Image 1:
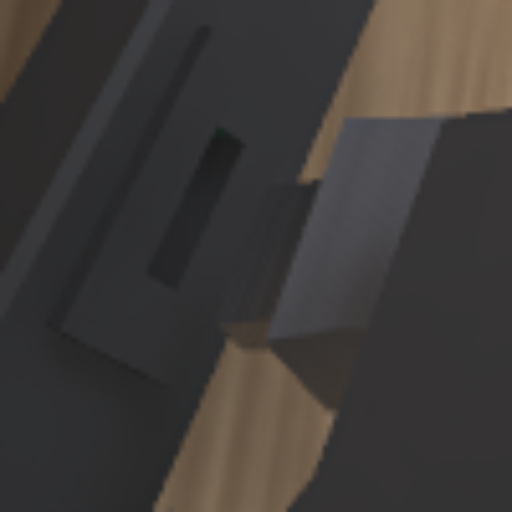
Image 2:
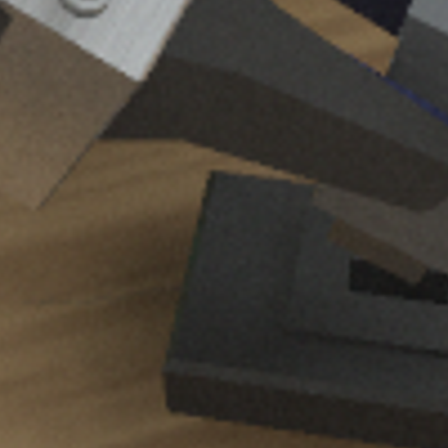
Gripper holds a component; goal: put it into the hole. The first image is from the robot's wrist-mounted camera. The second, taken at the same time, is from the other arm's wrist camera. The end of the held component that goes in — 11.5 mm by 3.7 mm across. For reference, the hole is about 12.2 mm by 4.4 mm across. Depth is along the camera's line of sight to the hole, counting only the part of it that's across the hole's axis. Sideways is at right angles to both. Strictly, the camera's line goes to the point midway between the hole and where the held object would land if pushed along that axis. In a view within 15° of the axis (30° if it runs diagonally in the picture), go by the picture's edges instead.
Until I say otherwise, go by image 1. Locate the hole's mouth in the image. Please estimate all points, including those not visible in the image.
x=197, y=206

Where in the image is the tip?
x=253, y=266

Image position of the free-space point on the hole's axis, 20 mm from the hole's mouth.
x=380, y=264

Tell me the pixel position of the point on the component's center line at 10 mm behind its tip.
x=354, y=255

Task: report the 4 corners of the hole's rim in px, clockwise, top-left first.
x=217, y=124, x=244, y=144, x=175, y=291, x=145, y=273

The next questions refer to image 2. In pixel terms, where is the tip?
x=375, y=250

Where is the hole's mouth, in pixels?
x=399, y=281

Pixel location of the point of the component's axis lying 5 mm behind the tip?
x=389, y=227

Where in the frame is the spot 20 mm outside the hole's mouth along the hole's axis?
x=403, y=186

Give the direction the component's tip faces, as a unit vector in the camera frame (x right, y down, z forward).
[-0.27, 0.58, 0.77]

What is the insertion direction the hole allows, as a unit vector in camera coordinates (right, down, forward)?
[0.02, 0.59, 0.81]

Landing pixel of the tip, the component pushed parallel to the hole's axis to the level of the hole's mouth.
x=374, y=285

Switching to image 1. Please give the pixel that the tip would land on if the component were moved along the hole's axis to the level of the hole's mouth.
x=187, y=243

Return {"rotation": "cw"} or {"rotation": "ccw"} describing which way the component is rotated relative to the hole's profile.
{"rotation": "cw"}

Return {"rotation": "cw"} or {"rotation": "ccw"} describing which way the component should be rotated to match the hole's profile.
{"rotation": "ccw"}

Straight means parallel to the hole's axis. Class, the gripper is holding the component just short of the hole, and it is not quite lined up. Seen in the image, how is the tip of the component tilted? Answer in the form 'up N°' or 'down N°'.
down 17°

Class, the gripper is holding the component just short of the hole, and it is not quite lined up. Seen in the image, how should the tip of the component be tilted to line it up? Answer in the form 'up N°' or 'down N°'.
up 17°
